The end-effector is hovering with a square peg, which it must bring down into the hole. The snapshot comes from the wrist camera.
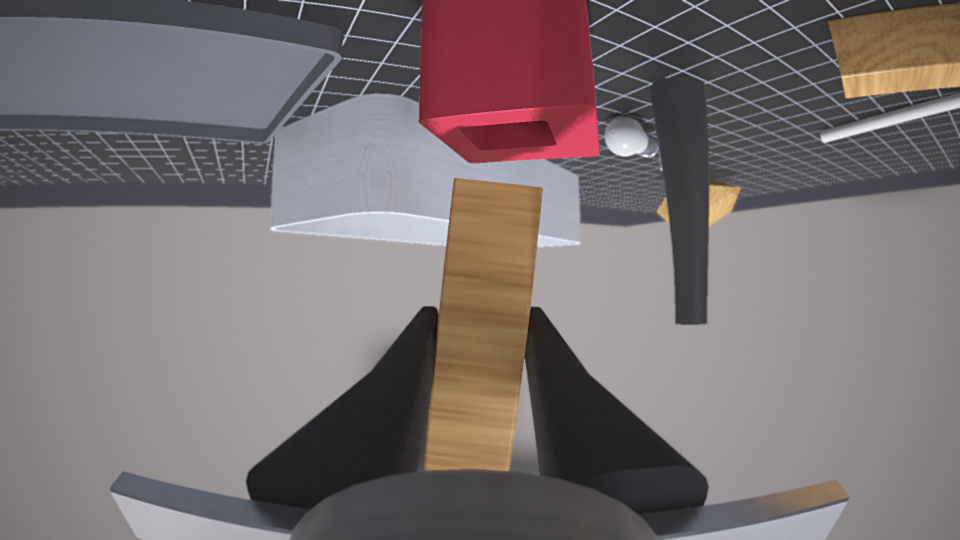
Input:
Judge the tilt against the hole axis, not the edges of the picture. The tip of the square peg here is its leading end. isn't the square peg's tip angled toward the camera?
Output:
yes
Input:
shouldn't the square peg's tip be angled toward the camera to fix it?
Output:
no
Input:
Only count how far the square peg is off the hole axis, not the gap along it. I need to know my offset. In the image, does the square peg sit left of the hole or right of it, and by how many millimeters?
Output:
Left of it, 4.1 mm
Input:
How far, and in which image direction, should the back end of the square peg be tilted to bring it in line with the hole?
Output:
7° to the right
